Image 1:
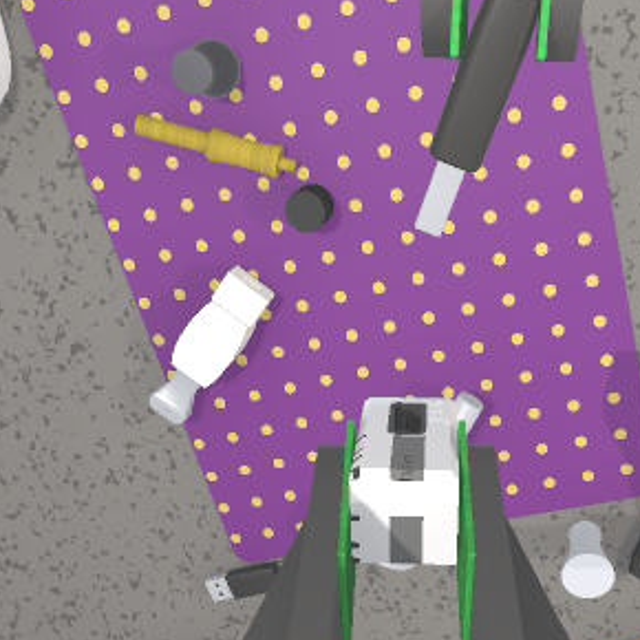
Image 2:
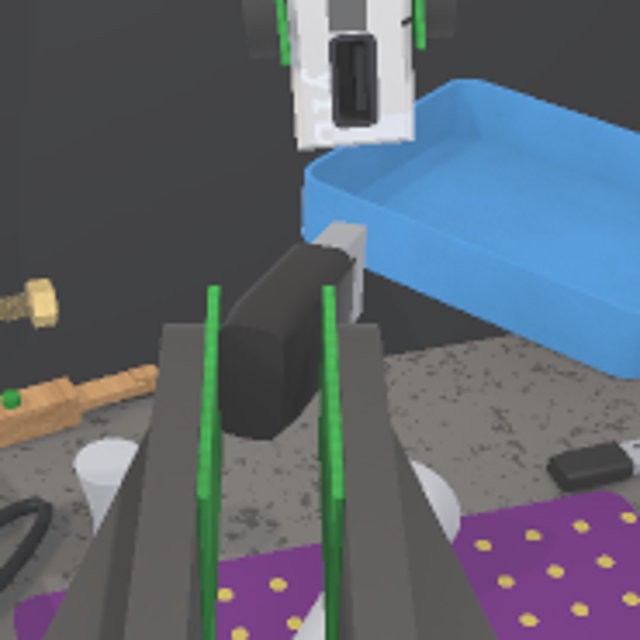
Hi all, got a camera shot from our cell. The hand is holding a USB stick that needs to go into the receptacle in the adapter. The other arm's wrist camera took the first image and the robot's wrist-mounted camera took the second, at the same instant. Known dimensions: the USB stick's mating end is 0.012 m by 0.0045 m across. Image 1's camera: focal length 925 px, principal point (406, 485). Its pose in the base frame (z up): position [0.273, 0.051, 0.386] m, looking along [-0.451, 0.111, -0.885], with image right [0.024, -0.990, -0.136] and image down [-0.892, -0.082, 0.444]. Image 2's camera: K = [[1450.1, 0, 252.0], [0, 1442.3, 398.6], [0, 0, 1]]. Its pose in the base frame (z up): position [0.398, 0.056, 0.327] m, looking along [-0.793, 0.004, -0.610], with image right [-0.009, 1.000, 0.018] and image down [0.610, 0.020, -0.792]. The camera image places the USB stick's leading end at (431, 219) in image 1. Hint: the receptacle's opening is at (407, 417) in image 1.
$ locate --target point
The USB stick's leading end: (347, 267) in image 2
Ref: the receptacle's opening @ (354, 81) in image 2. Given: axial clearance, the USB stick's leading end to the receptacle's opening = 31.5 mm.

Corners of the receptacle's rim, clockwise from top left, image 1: (395, 404), (422, 404), (420, 432), (392, 431)
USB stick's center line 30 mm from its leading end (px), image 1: (500, 35)
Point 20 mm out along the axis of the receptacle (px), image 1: (408, 303)
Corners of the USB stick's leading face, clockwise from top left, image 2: (332, 220), (367, 225), (361, 314), (327, 309)
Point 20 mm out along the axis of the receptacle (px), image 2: (364, 148)
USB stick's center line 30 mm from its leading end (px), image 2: (270, 357)
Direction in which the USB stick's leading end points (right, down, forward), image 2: [0.33, -0.40, 0.85]
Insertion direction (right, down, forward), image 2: [-0.01, -0.61, 0.80]
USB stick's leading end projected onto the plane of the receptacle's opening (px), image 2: (334, 151)
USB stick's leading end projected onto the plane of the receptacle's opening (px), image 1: (427, 395)
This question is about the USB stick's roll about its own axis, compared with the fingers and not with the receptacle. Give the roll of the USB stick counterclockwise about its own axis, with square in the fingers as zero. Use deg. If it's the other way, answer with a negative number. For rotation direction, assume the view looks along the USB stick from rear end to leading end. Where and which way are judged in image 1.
-2.0
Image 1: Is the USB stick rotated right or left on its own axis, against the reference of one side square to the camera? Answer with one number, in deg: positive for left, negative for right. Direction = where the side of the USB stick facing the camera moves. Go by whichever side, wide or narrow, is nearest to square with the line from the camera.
-1.0
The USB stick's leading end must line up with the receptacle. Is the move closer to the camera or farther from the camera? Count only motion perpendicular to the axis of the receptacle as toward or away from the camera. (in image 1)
Closer
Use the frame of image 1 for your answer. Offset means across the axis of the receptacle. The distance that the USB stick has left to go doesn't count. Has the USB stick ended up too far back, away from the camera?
Yes
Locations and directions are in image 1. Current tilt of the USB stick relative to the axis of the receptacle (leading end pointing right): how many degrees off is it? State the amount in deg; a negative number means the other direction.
-18.4
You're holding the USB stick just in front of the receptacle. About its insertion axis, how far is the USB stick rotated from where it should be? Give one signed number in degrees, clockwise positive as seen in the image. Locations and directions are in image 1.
+4.7°
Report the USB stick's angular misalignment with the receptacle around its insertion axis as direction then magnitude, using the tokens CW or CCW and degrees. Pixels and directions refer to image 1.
CW 4.7
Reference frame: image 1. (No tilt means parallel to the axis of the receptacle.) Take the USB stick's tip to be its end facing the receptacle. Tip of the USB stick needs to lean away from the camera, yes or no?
No
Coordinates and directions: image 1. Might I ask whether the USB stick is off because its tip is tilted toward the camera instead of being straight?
No
